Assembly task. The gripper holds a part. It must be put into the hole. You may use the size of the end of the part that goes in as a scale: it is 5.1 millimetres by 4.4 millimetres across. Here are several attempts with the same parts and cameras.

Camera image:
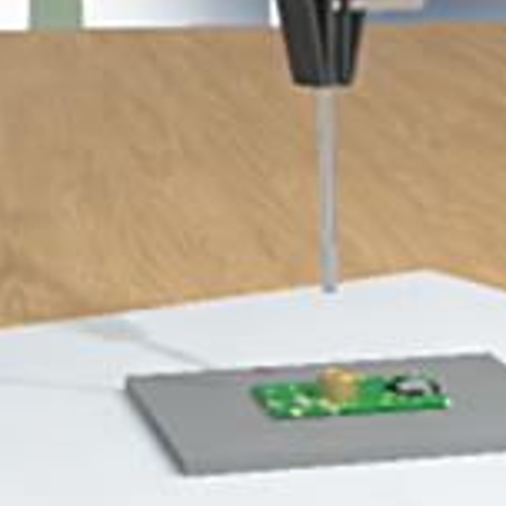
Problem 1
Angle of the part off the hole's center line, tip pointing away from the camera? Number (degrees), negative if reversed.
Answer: 1

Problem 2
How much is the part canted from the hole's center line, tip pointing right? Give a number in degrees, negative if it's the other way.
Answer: 1

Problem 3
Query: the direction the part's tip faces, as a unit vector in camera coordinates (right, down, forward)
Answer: [0.01, 0.99, 0.15]

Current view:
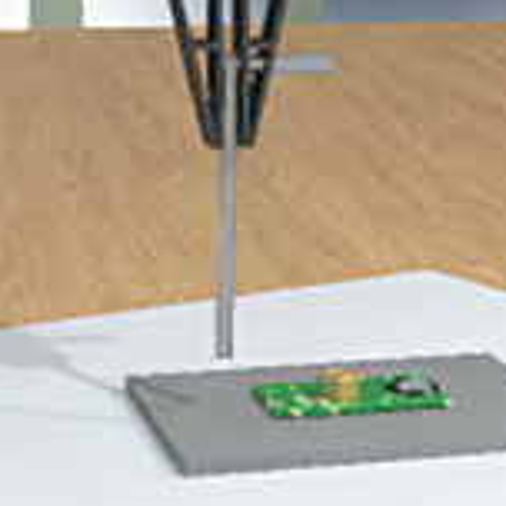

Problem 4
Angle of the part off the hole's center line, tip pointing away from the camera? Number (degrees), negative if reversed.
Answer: -4

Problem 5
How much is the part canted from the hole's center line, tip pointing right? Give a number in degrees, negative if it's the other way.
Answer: -2

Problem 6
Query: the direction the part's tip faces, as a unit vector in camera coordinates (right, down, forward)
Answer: [-0.03, 1.00, 0.08]

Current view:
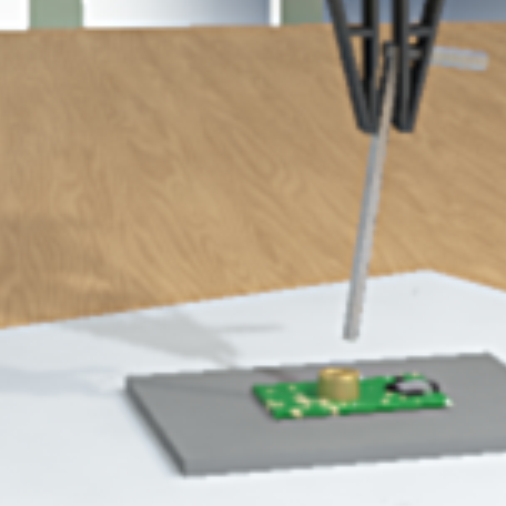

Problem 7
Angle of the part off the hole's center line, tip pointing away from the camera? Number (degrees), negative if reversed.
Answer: -2

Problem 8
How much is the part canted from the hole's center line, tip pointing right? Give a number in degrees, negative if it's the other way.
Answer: -8

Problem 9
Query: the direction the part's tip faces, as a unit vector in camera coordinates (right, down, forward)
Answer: [-0.15, 0.98, 0.10]

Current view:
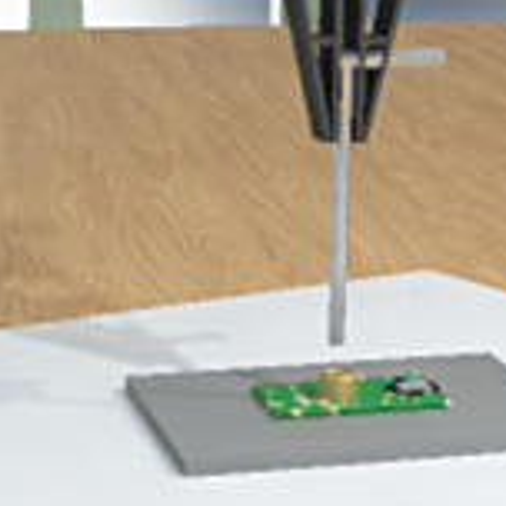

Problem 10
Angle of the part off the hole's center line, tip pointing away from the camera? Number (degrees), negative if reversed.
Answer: 7

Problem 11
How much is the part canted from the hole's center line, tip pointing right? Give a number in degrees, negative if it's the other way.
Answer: -2

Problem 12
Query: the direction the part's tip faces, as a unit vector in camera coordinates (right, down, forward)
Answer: [-0.04, 0.96, 0.26]

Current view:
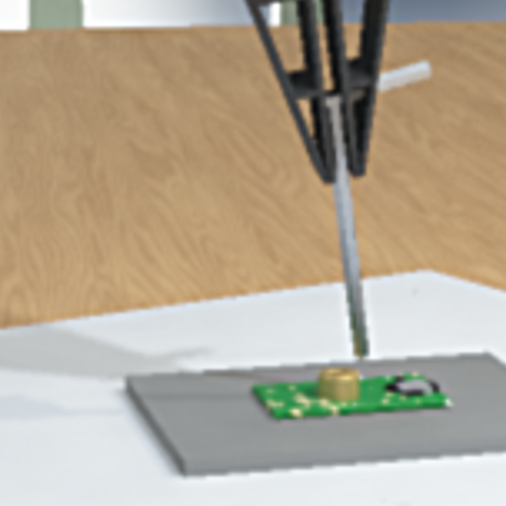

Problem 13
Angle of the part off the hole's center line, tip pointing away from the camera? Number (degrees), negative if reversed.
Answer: 20

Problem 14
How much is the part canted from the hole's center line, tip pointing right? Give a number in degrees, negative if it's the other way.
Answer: 6

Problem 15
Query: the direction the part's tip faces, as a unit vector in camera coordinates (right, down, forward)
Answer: [0.09, 0.88, 0.47]

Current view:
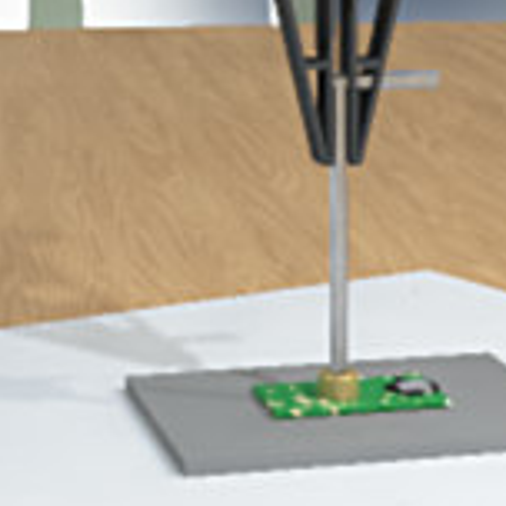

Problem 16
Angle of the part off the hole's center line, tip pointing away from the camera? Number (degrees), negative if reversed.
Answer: 0

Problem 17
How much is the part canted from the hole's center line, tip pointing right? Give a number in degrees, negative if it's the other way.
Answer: 0

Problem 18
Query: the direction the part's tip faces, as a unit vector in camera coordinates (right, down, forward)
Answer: [0.00, 0.99, 0.14]
